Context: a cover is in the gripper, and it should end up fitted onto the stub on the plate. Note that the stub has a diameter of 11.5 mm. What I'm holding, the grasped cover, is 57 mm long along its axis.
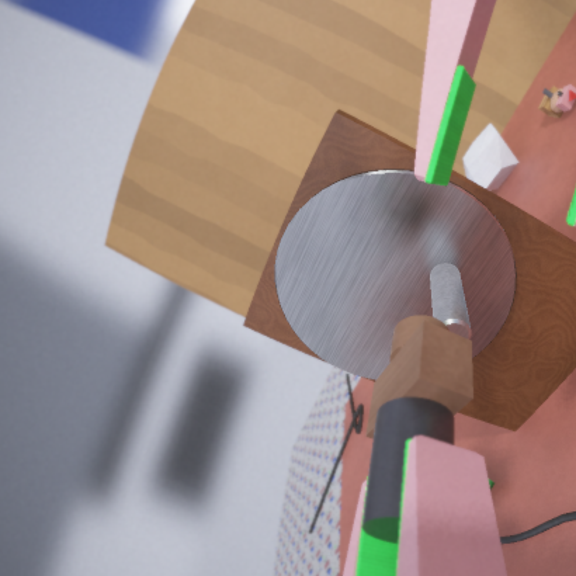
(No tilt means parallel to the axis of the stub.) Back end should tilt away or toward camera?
toward

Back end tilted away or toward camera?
away

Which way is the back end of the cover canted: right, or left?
It's canted left.

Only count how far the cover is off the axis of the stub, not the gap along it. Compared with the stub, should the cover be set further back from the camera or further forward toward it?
Further back

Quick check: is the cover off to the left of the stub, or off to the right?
It's off to the left.
